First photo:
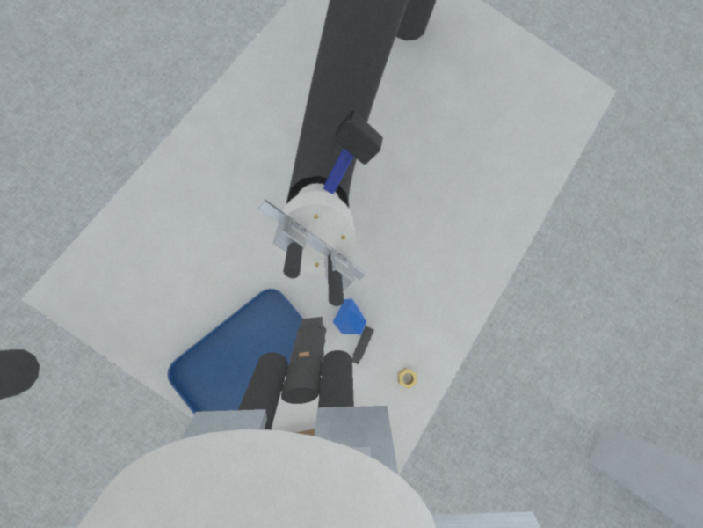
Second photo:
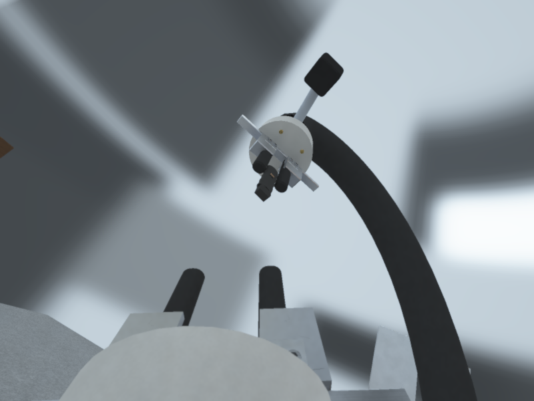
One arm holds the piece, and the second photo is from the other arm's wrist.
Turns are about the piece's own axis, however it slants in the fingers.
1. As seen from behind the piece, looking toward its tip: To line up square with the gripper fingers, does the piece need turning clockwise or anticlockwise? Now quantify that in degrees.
5.7° clockwise

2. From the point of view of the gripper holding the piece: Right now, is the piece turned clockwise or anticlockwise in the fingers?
Anticlockwise

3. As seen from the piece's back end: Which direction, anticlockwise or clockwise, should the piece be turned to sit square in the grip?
Clockwise
